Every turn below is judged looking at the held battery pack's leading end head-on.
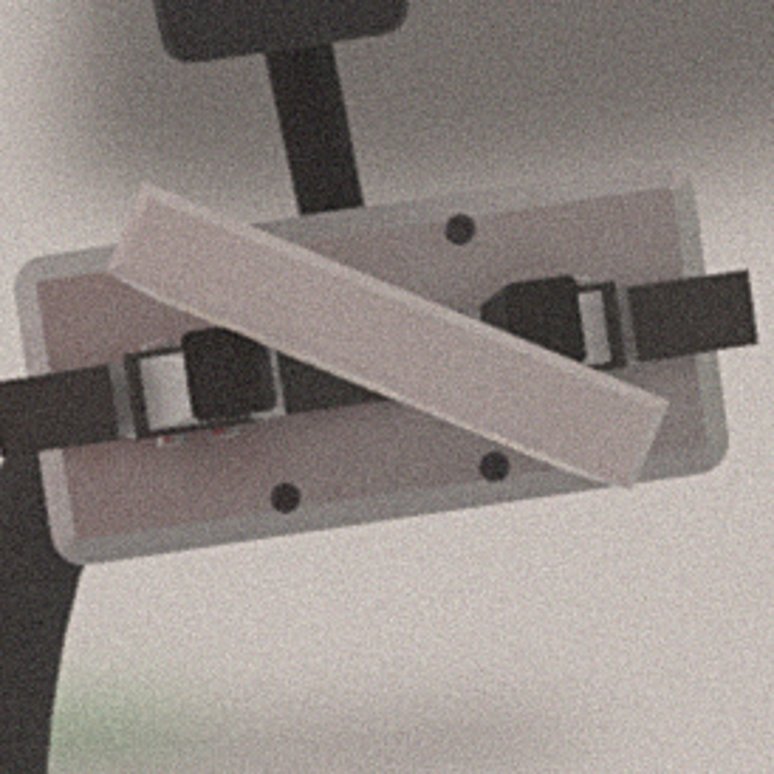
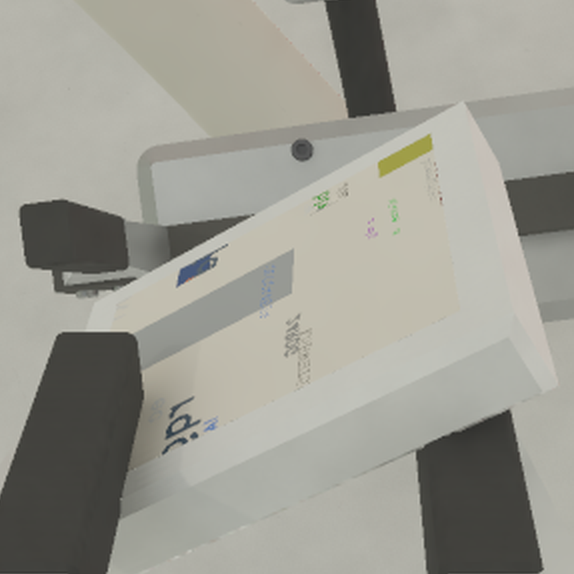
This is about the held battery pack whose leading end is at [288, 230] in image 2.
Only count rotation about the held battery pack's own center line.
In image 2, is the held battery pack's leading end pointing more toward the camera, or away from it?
Away

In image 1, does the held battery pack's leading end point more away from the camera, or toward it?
Toward

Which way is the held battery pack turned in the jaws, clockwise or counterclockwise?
Clockwise
